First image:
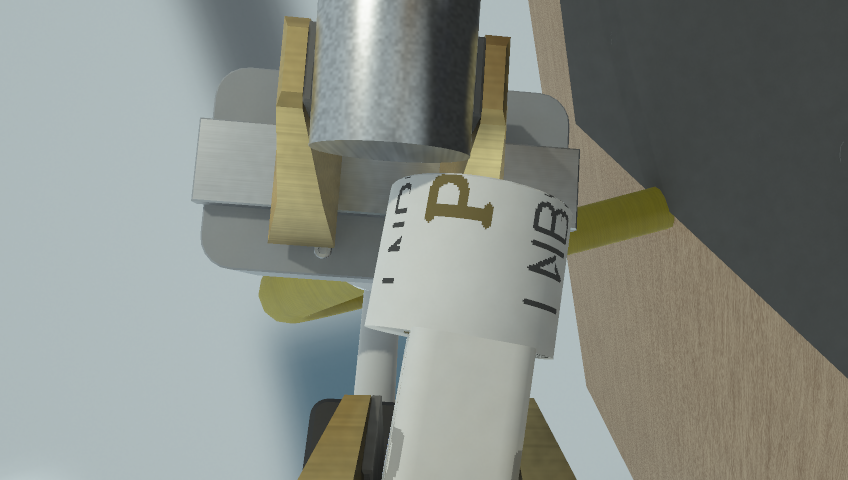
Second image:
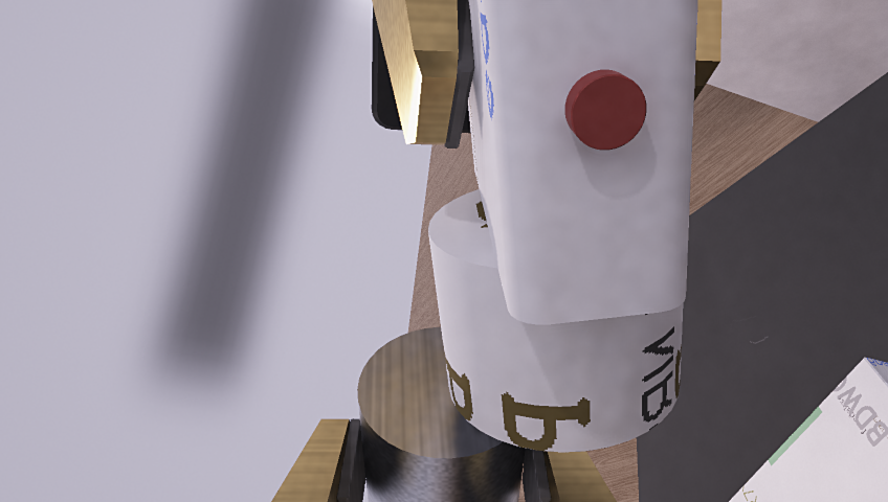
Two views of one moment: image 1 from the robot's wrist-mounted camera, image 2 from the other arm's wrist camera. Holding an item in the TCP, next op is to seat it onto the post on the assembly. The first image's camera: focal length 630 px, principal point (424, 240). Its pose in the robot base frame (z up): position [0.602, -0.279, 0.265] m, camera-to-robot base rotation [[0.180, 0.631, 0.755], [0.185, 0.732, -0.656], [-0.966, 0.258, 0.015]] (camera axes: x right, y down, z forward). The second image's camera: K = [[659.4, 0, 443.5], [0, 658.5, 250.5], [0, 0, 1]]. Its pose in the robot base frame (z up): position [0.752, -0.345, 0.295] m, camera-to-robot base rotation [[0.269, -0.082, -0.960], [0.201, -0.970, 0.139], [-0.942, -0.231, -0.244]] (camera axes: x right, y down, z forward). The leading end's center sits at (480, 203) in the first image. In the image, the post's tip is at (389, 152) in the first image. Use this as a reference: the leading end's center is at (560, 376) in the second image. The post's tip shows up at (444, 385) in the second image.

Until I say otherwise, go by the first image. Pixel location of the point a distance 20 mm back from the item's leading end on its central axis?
(459, 329)
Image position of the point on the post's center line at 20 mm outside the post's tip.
(381, 286)
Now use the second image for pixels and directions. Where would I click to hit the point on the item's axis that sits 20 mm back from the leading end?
(553, 231)
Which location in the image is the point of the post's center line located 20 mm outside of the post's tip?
(446, 269)
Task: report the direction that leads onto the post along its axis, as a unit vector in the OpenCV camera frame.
[-0.01, 0.81, 0.58]
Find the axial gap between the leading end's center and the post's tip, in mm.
6.3 mm
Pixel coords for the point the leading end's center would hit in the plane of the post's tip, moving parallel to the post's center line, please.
(555, 410)
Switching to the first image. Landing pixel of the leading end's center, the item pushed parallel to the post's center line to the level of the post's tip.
(483, 162)
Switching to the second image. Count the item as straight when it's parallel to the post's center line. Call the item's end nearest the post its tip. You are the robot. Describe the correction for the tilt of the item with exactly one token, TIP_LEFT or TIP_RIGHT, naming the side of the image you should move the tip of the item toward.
TIP_LEFT
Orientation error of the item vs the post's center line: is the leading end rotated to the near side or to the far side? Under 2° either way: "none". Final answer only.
Near side
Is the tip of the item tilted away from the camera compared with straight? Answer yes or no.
no
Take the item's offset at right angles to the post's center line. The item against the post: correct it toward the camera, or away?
away
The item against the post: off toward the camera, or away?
toward the camera
